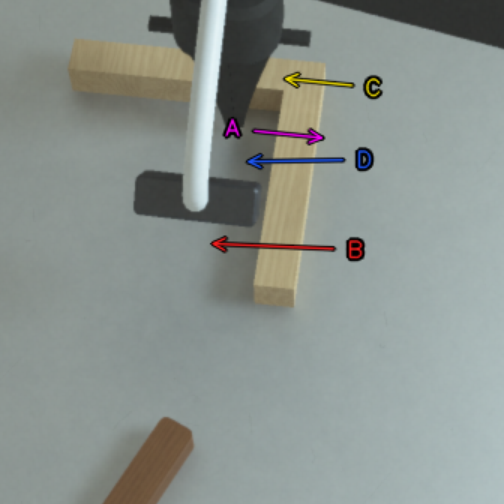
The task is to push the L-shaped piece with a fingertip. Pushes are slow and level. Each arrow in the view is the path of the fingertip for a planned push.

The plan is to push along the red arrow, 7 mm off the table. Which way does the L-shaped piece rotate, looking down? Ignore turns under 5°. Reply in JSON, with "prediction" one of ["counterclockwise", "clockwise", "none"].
{"prediction": "clockwise"}
